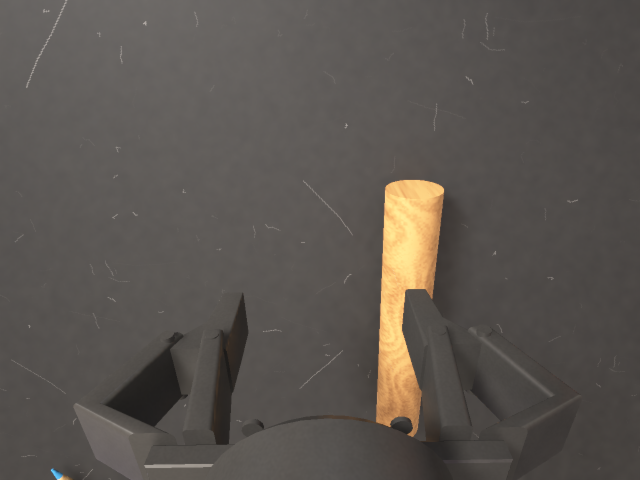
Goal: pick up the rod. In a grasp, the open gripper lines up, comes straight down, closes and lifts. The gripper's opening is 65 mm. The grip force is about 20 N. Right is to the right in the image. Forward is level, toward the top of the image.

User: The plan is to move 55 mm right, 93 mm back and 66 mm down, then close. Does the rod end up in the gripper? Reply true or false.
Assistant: true

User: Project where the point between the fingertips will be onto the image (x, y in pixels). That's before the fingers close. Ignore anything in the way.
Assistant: (404, 364)
